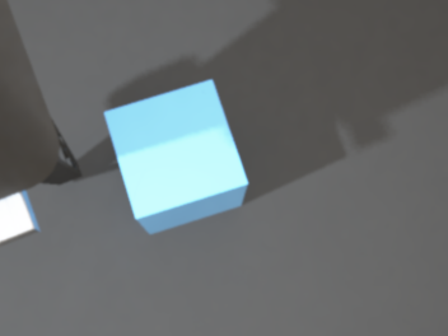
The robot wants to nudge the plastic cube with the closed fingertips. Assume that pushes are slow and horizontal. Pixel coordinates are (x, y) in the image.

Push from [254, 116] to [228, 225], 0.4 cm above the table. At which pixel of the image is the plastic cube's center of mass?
[178, 163]

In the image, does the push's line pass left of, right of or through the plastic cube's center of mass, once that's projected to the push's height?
Right of it

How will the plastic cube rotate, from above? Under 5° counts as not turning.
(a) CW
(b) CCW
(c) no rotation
a
